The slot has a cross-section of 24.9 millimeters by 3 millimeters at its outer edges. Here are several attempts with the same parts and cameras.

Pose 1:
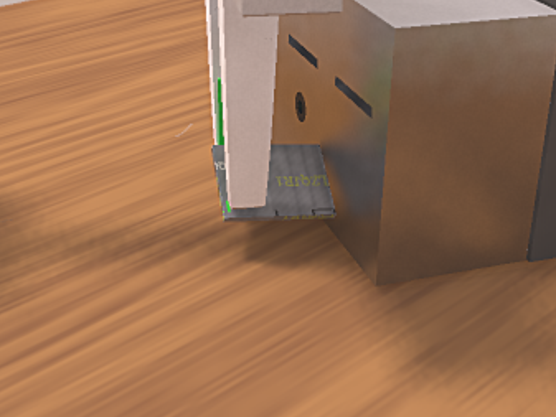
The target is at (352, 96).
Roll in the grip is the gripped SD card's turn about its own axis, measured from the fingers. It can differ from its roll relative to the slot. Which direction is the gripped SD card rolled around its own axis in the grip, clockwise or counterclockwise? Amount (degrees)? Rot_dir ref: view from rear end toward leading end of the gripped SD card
30.8° clockwise

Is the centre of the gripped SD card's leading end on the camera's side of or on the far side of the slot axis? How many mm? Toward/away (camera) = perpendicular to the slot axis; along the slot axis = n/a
23.5 mm to the far side

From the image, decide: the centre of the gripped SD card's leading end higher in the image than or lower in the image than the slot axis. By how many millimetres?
22.0 mm lower

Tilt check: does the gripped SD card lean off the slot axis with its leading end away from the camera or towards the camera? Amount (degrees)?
1.3° towards

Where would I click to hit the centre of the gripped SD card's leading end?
(326, 180)

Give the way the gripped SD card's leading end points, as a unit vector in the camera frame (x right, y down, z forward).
[0.96, -0.02, 0.29]

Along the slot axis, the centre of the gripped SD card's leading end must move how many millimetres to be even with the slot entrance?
1.3 mm

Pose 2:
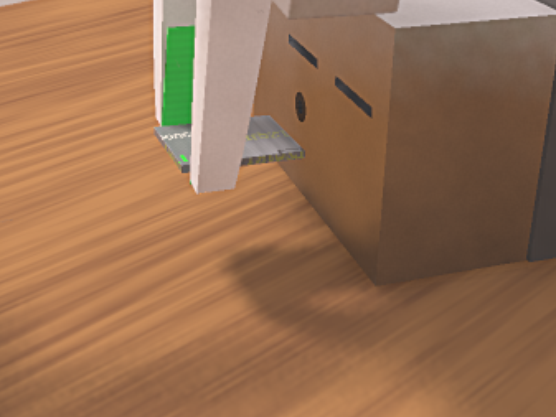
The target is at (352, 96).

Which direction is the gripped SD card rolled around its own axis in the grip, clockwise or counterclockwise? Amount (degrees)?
9.2° counterclockwise

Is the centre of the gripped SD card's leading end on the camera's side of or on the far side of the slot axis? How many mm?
1.5 mm to the far side

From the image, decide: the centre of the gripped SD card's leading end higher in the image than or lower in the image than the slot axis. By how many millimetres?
8.3 mm lower

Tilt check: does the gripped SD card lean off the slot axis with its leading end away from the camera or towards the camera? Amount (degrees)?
3.9° away

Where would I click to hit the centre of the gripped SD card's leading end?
(286, 135)

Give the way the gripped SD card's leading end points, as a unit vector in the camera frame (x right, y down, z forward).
[0.92, -0.12, 0.37]

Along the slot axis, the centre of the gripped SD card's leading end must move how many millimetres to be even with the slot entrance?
18.9 mm

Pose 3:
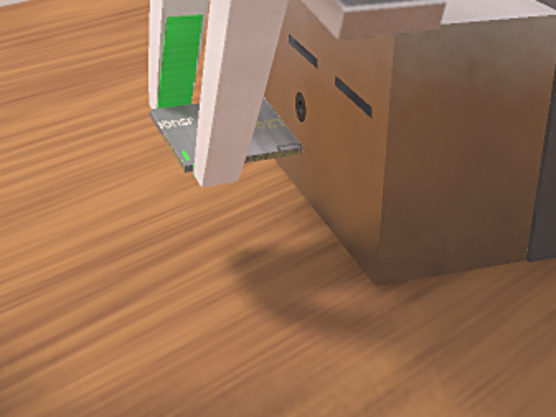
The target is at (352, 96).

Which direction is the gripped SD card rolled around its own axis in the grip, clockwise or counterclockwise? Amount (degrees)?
0.0°

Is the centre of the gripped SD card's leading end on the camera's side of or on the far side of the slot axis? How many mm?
2.5 mm to the far side

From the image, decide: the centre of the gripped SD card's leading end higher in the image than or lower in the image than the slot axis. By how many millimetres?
5.0 mm lower

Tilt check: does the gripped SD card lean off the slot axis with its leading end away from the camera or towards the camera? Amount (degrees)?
8.7° away

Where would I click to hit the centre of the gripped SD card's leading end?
(282, 123)

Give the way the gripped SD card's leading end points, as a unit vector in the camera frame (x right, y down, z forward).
[0.88, -0.15, 0.45]

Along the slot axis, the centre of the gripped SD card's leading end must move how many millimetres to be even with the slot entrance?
19.5 mm

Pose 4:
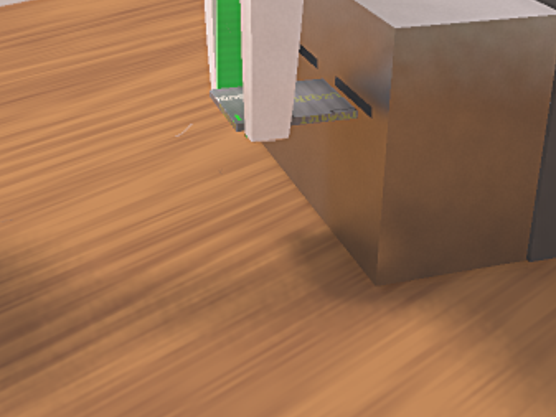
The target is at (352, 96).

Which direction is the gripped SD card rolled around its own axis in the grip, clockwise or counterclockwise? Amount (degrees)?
0.0°

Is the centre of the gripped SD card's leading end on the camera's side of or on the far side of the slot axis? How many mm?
0.0 mm

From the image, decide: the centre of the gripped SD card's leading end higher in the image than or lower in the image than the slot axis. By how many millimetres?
0.0 mm

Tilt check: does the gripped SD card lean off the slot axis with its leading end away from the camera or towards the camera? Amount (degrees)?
0.0°

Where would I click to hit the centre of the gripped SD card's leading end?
(340, 97)

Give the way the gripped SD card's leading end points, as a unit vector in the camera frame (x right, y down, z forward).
[0.94, -0.12, 0.31]

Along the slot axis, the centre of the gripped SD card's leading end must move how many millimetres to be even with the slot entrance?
3.6 mm

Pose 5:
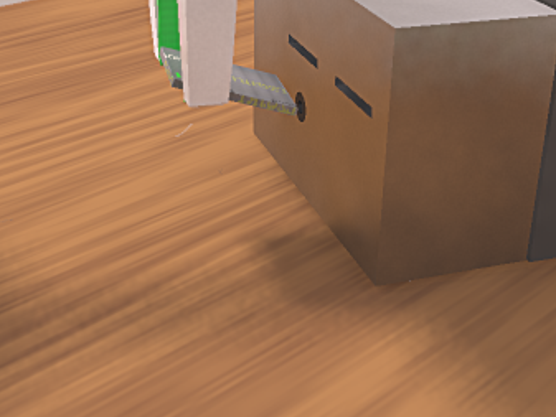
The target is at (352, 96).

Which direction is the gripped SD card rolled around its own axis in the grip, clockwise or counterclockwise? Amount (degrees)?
0.9° clockwise

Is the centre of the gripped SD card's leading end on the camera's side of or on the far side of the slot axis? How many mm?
0.8 mm to the camera's side

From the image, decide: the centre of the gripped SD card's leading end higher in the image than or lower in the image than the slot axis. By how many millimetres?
2.2 mm higher

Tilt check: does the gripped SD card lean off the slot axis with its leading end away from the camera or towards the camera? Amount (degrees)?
1.7° away

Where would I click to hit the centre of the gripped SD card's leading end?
(285, 94)

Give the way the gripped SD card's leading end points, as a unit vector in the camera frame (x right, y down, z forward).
[0.92, 0.19, 0.34]

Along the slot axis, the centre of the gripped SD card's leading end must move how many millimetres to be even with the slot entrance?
18.7 mm

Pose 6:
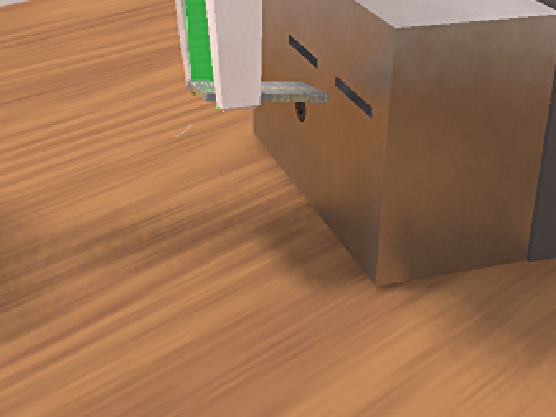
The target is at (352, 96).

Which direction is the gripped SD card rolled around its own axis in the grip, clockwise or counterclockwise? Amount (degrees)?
0.1° clockwise

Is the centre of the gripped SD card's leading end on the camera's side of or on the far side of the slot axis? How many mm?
4.7 mm to the far side

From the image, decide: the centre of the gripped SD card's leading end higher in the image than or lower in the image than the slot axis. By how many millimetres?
2.2 mm higher

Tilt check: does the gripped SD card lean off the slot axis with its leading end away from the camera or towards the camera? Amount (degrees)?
1.3° towards

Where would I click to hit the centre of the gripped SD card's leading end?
(314, 91)

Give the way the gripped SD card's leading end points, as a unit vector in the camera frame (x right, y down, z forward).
[0.96, -0.01, 0.29]

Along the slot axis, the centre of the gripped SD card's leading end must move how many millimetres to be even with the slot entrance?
8.7 mm

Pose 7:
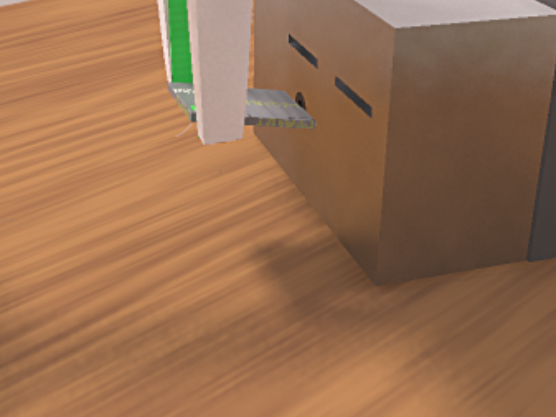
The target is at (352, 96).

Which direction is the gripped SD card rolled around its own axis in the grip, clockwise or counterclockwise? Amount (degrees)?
7.4° counterclockwise

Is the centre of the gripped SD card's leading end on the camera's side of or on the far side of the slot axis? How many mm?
1.8 mm to the camera's side

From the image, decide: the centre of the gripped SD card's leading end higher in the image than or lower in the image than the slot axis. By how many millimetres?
1.9 mm lower

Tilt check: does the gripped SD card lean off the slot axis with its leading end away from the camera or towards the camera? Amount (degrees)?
3.6° away

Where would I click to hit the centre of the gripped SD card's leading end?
(299, 109)

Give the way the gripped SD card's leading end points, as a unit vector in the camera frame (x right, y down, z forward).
[0.93, 0.04, 0.37]

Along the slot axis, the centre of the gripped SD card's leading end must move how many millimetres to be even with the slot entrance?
15.9 mm

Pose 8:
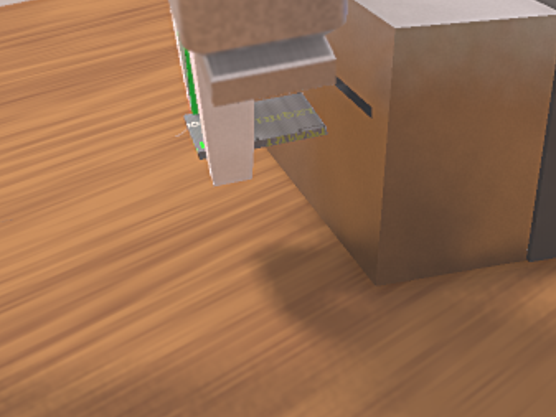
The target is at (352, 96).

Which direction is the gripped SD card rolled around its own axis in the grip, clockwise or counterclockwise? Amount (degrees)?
19.0° counterclockwise

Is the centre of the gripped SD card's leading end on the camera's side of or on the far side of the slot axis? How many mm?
4.3 mm to the camera's side

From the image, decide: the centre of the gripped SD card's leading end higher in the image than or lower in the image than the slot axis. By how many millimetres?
3.2 mm lower

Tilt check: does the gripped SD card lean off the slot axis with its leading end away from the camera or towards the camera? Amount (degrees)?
8.2° towards

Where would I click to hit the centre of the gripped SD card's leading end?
(314, 112)

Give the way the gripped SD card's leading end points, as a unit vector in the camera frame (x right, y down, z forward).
[0.97, -0.20, 0.16]

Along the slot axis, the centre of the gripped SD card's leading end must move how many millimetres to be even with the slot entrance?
12.8 mm
